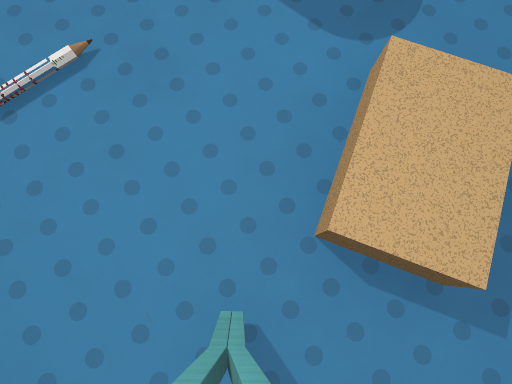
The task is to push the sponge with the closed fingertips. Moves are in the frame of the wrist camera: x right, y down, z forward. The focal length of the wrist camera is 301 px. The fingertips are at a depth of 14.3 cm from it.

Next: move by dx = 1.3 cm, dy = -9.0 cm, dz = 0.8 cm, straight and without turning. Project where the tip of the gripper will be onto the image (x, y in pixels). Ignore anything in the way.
(260, 134)

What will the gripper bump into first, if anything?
Nothing

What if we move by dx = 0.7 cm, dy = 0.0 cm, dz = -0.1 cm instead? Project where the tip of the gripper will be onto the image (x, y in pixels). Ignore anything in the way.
(246, 322)

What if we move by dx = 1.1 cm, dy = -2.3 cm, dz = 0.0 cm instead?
(255, 273)

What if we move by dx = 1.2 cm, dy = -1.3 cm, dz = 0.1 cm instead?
(257, 294)
